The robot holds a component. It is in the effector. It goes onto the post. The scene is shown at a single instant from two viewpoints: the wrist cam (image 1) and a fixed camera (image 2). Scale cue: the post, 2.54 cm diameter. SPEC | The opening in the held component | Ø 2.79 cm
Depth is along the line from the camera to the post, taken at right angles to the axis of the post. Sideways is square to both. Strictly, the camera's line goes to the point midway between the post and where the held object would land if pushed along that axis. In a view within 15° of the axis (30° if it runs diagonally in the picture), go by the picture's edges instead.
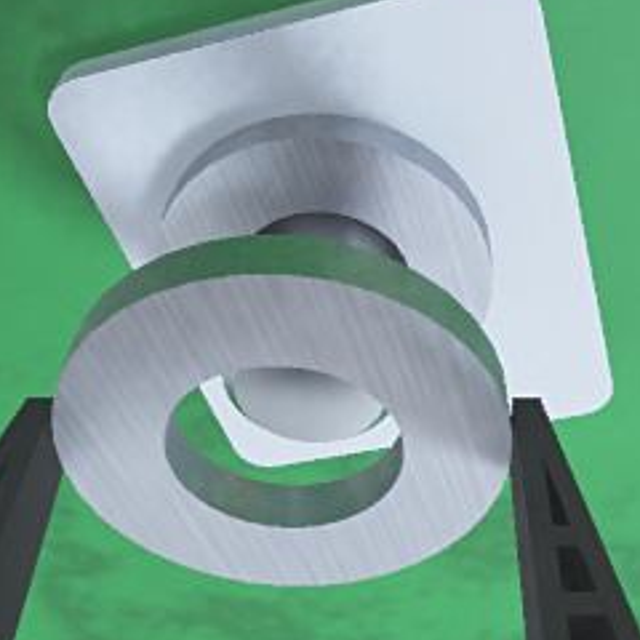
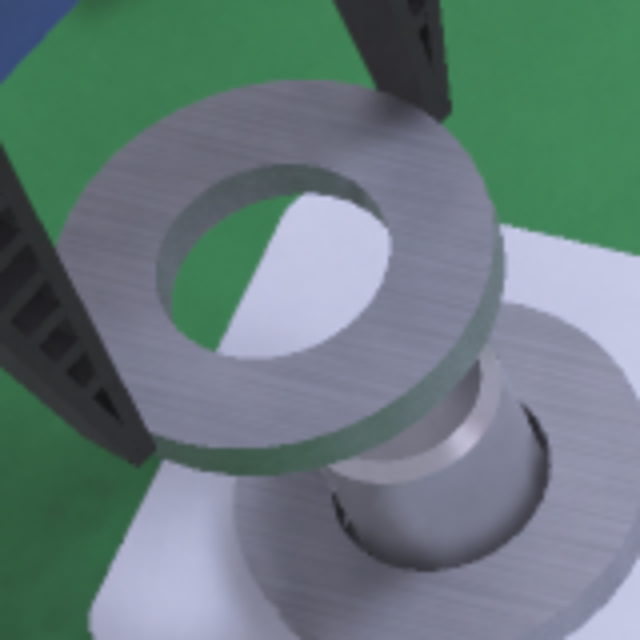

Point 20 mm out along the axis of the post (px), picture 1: [295, 503]
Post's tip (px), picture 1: [310, 391]
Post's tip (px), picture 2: [394, 386]
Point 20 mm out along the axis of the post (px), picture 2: [352, 305]
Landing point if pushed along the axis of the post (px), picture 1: [301, 329]
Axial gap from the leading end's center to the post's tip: 14.8 mm
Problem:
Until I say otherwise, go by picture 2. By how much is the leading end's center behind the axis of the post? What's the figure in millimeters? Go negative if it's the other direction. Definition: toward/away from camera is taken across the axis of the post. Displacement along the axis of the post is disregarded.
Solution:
+9.8
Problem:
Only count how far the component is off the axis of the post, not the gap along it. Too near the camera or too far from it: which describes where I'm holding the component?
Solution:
Too far from it.
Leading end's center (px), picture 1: [289, 410]
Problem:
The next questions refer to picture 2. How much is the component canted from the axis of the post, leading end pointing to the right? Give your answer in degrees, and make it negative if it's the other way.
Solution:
-1.3
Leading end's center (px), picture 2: [287, 289]
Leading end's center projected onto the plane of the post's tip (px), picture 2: [320, 349]
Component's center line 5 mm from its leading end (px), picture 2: [276, 268]
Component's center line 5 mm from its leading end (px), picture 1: [286, 440]
